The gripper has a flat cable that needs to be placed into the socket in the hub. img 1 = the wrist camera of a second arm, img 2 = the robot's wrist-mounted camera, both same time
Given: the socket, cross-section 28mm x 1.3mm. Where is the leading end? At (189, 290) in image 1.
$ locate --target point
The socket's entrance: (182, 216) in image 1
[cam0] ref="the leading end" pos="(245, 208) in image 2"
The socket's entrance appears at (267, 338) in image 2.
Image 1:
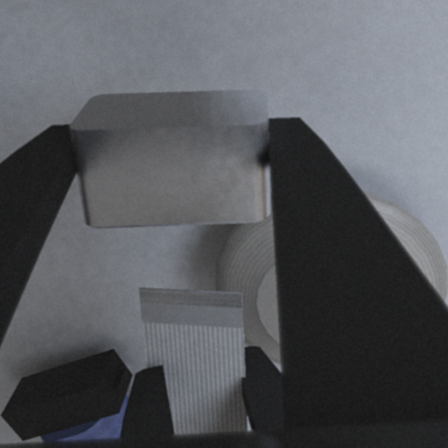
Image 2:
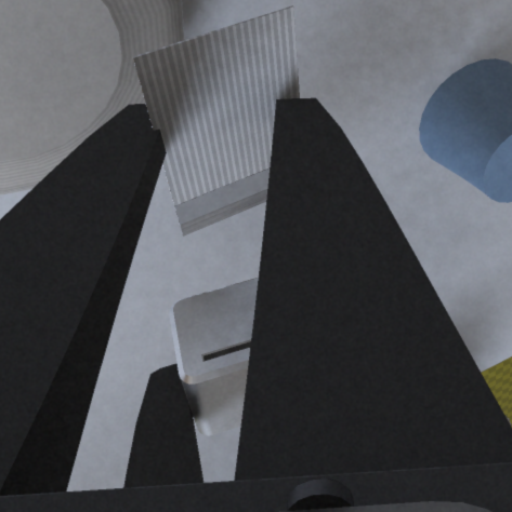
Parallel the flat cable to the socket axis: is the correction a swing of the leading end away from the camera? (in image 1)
No

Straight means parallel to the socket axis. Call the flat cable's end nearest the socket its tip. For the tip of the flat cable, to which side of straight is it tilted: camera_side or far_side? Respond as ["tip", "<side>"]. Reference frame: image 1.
["tip", "far_side"]

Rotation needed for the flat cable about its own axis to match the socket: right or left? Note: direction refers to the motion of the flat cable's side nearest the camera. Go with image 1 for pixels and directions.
Right

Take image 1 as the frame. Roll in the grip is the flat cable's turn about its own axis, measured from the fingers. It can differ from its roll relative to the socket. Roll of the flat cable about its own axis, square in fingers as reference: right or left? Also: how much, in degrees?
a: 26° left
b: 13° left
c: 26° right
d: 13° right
a

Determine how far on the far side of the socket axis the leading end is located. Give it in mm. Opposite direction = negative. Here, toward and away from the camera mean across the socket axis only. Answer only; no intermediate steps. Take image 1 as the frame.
12.1

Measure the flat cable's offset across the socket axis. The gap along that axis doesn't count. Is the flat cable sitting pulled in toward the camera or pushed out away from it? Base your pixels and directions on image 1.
Pushed out away from the camera, 12.1 mm.

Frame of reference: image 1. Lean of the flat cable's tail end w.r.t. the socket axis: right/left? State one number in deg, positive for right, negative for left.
-1
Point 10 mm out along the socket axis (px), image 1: (185, 254)
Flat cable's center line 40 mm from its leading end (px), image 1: (198, 420)
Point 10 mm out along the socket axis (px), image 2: (262, 311)
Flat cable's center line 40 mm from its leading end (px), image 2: (222, 66)
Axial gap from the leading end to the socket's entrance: 28.9 mm
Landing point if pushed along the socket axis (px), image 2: (261, 293)
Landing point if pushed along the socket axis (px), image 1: (181, 191)

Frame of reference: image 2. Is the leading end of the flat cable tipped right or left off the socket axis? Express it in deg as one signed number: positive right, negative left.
-1
